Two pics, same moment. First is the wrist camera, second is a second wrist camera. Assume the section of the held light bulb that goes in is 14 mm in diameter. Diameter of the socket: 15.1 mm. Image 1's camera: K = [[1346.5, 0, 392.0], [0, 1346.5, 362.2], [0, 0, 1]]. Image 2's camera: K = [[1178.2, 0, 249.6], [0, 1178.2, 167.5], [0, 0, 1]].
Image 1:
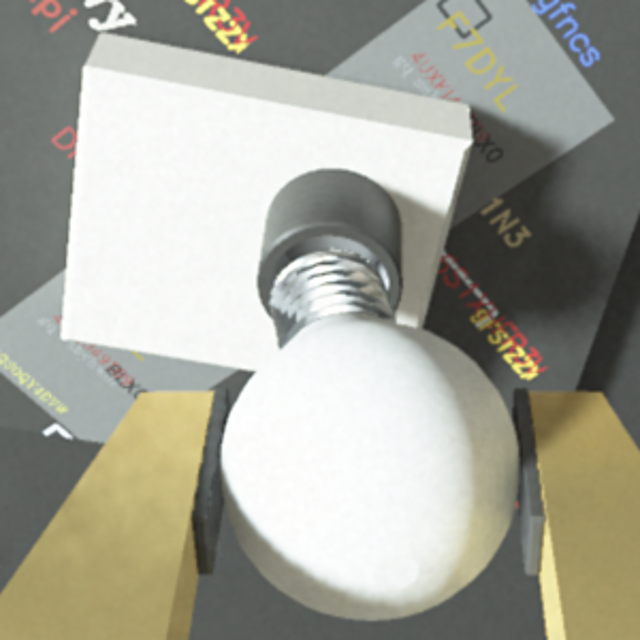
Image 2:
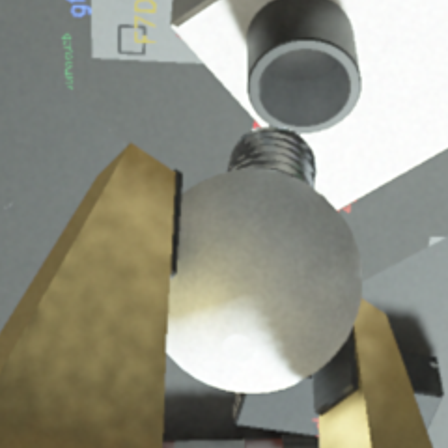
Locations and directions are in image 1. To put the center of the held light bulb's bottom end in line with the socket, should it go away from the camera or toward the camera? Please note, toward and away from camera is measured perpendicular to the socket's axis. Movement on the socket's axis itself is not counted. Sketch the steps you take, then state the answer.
Image 1: leading end at (328, 296), socket at (329, 287)
Image 2: leading end at (274, 162), socket at (304, 88)
Let g be the gap along the axis, d the offset away from image 1's camera, and s the offset to the right in image 1
s ≈ 0.0 mm
In image 1 it looks 1.1 mm out along the axis: 0.53 g + 0.85 d = 1.1
In image 2 it looks 11.0 mm out along the axis: 0.55 g - 0.51 d - 0.66 s = 11.0
Solving: g = 13.4 mm, d = -7.1 mm
So: Away

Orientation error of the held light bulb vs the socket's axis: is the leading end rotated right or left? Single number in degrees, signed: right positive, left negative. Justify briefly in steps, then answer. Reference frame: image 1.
Leading end at (328, 296)
30 mm back along its center line: (368, 460)
If it were straight, that would be at (316, 460)
The difference has a component of 51.8 px right
At about 10.11 px/mm, that's 51.8 / 10.11 = 5.1 mm
Its tail end leans asin(5.1 / 30) = 10° that way, so its leading end points left
So: -10

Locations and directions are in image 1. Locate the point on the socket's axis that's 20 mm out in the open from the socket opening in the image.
(322, 379)

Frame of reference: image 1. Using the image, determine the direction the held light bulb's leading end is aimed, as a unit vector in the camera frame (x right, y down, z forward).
[-0.17, -0.58, 0.80]

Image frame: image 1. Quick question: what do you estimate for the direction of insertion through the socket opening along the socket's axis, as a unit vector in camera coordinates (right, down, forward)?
[0.00, -0.58, 0.81]

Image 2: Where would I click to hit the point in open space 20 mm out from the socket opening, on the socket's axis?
(310, 162)

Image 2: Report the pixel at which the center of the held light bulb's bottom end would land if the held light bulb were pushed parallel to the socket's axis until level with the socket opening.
(272, 114)

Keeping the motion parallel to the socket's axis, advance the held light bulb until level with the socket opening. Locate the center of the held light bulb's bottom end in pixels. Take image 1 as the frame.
(332, 238)
